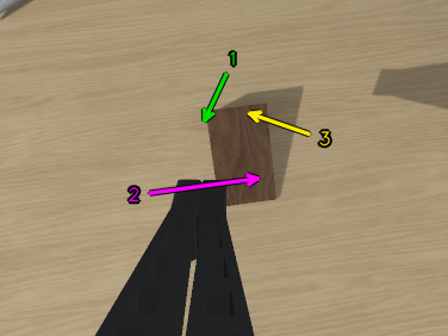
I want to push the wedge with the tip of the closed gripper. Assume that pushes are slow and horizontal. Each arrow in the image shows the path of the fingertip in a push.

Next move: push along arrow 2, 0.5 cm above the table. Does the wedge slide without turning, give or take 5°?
No

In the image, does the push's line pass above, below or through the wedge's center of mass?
Below it

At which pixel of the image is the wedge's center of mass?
[240, 143]

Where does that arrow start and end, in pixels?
From [150, 193] to [257, 178]
